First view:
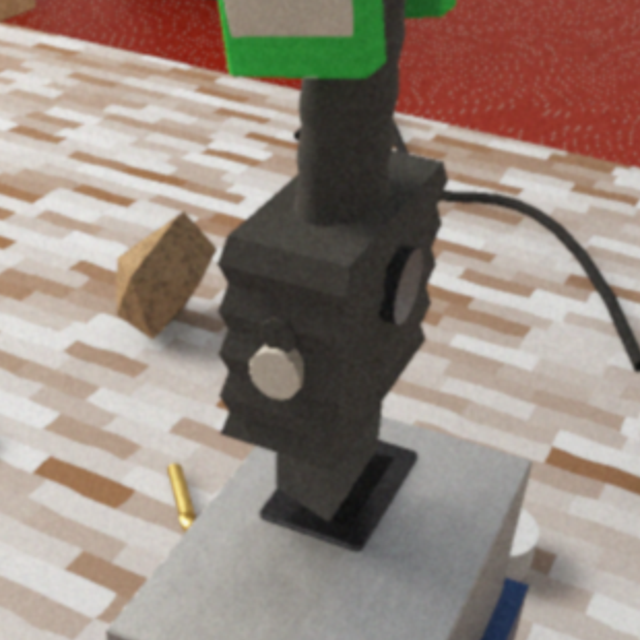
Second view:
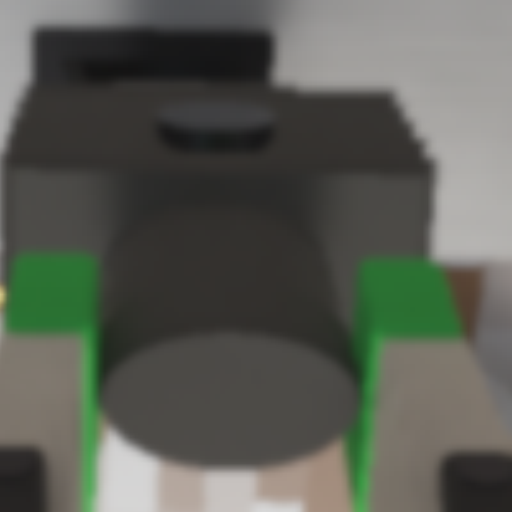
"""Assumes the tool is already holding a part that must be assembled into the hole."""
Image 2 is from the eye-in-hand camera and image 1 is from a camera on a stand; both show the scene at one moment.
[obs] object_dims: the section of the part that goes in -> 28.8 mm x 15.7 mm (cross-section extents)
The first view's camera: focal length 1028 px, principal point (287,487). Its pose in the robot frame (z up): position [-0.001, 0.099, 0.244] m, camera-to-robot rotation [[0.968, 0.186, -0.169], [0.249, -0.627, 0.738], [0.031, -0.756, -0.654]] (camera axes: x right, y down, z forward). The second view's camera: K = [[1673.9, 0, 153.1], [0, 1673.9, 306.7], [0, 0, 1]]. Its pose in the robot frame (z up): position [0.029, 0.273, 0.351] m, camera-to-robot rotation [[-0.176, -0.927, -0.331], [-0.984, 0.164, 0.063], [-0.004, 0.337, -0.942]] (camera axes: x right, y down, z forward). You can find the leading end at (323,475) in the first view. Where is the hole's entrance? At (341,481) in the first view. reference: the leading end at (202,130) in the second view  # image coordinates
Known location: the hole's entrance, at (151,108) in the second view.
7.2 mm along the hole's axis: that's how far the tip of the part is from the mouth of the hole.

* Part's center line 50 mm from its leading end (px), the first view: (336,284)
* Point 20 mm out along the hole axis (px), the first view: (347,414)
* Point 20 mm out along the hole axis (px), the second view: (151,138)
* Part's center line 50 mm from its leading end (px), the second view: (211,221)
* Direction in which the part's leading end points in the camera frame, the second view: [0.00, -0.34, 0.94]
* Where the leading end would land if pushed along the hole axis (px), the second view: (201,119)
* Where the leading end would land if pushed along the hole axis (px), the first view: (321,499)
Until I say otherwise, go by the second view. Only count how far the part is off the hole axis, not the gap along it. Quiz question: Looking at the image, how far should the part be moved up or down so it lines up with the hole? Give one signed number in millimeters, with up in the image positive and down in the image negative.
+1.8 mm
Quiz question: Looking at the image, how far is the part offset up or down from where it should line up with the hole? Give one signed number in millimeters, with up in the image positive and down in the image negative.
-1.8 mm
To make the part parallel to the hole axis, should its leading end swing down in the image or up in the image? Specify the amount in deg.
0°
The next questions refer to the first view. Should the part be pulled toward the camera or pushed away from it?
pushed
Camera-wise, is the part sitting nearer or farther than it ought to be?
nearer
